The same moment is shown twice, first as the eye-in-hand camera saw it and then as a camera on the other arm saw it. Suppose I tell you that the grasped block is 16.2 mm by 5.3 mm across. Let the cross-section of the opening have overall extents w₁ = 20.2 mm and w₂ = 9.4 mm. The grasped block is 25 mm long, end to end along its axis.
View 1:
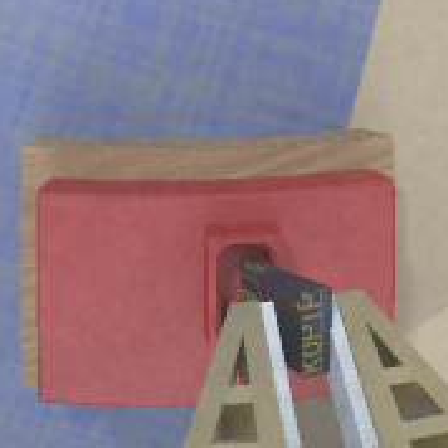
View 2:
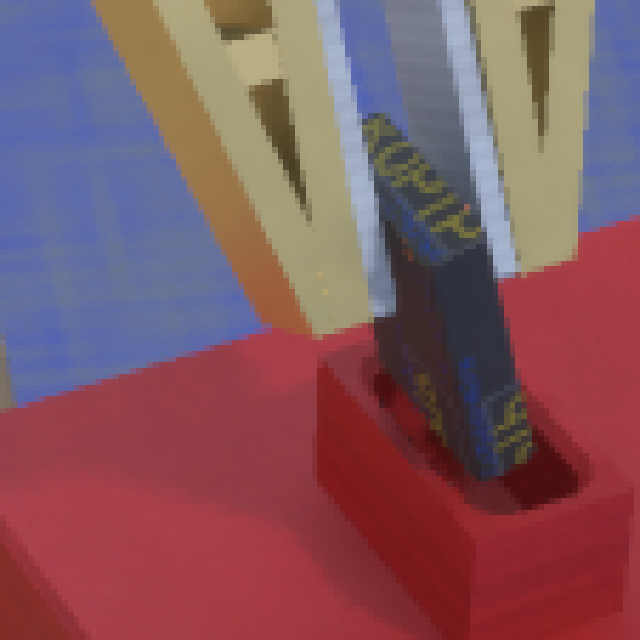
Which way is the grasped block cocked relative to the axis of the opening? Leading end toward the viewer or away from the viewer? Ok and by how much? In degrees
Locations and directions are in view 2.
11° away
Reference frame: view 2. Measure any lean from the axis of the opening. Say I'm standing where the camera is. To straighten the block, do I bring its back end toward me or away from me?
Away
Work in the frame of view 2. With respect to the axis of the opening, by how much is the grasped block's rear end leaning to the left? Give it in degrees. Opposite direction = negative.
11
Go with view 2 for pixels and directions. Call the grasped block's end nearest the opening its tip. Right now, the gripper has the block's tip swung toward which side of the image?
Right
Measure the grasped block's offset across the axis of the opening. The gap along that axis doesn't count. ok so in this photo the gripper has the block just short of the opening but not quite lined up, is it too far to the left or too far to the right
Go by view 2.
too far to the left
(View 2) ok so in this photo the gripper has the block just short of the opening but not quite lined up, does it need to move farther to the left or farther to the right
farther to the right
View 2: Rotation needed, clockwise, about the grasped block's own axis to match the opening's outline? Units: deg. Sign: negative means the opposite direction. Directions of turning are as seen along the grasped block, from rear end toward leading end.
0
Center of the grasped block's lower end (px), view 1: [253, 300]
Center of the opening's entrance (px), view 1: [246, 295]
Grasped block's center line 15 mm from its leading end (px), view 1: [288, 318]
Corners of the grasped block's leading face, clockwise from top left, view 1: [240, 264], [266, 260], [267, 335], [240, 339]
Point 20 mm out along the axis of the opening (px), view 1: [261, 329]
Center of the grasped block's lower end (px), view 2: [457, 406]
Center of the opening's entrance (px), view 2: [474, 421]
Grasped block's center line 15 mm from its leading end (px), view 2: [426, 279]
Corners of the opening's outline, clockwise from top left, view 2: [360, 364], [463, 332], [592, 479], [487, 514]
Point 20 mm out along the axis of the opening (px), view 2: [490, 215]
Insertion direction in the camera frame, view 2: [-0.03, 0.73, 0.68]
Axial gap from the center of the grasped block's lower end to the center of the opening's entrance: 1 mm
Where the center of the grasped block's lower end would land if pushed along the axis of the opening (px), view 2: [456, 418]
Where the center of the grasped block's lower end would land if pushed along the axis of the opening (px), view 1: [253, 298]
